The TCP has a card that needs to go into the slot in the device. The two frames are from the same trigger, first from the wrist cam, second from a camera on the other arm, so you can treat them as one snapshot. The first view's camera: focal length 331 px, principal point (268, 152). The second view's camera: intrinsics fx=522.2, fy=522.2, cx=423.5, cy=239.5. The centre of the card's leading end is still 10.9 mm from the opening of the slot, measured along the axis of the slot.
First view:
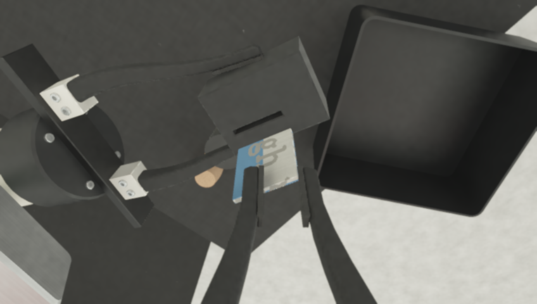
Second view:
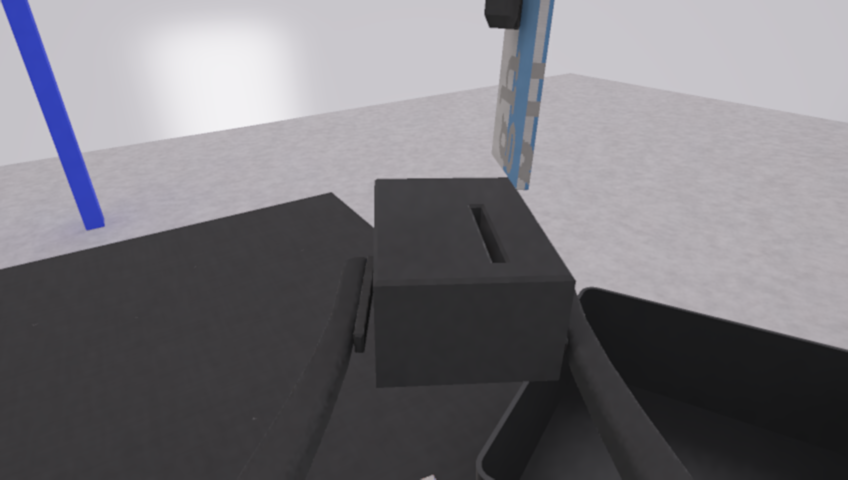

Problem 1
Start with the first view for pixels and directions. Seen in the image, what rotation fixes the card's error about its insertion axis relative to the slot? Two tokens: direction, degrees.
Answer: anticlockwise 1.5

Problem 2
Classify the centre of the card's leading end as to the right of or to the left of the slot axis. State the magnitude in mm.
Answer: 5 mm right

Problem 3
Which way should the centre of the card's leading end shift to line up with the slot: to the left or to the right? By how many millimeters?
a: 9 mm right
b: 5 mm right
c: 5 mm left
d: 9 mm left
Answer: c

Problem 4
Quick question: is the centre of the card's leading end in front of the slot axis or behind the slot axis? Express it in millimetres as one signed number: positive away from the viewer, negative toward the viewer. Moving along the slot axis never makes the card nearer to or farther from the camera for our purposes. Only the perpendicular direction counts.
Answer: 1

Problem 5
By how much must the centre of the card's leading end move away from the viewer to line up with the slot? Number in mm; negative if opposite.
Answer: -1

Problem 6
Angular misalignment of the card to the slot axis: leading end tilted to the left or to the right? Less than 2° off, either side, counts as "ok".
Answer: left

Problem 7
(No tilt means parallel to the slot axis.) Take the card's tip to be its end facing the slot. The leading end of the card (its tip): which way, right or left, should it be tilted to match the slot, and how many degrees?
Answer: Right, 4.3°

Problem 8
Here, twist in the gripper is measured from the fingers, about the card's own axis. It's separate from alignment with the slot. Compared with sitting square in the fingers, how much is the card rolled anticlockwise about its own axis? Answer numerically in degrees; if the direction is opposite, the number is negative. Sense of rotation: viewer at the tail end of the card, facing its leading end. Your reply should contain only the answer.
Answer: 26.9

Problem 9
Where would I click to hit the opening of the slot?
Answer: (257, 123)

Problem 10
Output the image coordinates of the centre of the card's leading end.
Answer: (265, 140)

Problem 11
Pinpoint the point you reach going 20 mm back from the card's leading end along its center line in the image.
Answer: (265, 169)

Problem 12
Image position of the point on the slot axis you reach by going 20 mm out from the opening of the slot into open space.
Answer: (252, 147)

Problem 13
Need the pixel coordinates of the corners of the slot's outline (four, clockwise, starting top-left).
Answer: (232, 131), (280, 111), (283, 115), (234, 135)

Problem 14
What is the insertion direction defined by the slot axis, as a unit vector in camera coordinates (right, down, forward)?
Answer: [0.06, -0.55, 0.83]

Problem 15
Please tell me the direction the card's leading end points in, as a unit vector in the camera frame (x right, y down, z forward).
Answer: [-0.01, -0.55, 0.83]

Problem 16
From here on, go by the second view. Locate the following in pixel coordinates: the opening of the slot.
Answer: (486, 230)

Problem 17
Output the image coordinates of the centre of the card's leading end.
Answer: (507, 170)

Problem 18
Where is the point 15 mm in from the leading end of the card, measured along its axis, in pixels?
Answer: (517, 88)

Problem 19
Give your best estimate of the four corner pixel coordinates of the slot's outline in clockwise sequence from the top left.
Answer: (470, 205), (481, 205), (506, 261), (493, 261)

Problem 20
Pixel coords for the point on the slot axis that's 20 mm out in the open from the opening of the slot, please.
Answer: (495, 127)

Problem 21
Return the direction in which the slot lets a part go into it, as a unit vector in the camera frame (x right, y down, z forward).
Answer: [-0.02, 0.89, 0.45]

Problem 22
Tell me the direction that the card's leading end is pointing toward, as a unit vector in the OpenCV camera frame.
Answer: [-0.05, 0.92, 0.39]

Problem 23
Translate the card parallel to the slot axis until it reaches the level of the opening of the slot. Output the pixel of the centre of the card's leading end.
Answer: (502, 223)

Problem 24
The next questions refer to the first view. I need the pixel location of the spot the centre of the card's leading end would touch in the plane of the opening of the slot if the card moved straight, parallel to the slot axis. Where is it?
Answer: (266, 128)

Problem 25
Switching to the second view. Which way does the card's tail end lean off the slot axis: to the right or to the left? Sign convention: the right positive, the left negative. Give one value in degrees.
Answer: 1.4
